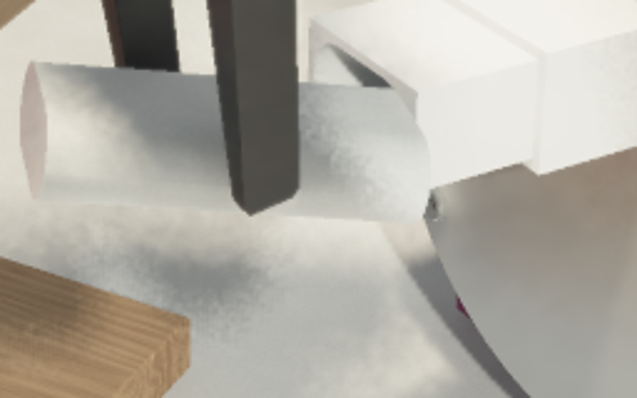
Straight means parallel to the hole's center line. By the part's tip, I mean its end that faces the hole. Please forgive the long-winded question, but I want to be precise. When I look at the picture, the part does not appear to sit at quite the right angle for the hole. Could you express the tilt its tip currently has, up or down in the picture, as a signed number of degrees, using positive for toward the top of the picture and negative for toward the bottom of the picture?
-18°
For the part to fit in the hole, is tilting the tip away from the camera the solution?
Yes
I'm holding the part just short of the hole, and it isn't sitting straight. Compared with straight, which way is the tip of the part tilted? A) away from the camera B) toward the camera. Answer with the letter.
B
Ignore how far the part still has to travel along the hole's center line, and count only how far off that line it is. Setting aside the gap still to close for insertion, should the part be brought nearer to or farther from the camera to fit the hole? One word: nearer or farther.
farther
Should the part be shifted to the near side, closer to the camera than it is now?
No
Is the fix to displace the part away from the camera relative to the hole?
Yes
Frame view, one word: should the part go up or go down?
up
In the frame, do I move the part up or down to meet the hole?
up
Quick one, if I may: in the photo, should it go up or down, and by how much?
Up, 9.5 mm
